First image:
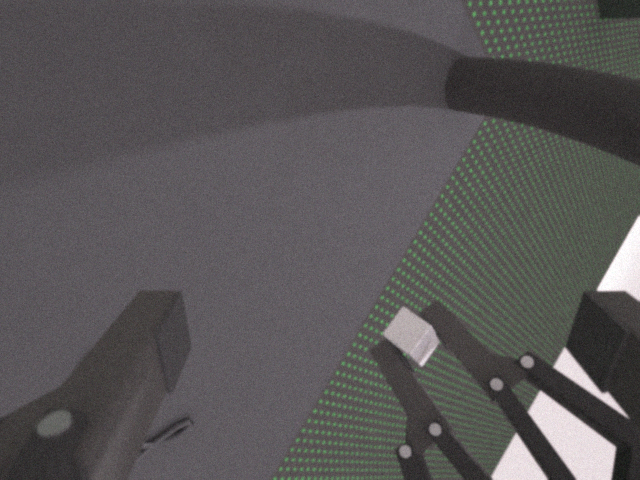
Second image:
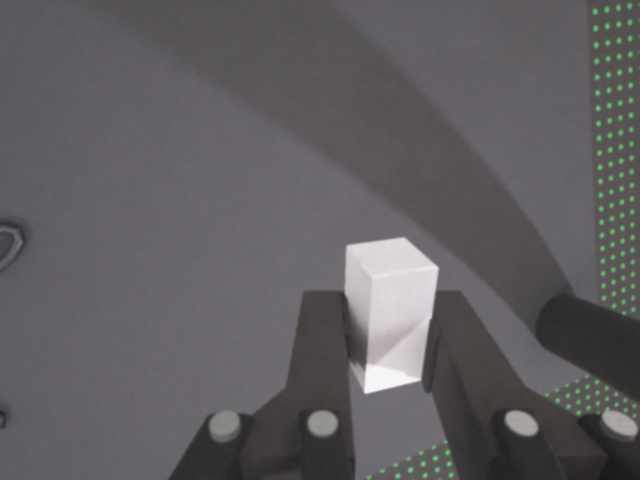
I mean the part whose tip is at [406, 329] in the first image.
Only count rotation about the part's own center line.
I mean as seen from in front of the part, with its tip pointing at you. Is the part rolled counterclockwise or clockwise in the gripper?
counterclockwise

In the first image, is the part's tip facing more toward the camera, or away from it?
toward

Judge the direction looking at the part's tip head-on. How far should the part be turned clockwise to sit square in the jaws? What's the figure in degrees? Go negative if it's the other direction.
17

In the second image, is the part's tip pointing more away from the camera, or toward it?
toward
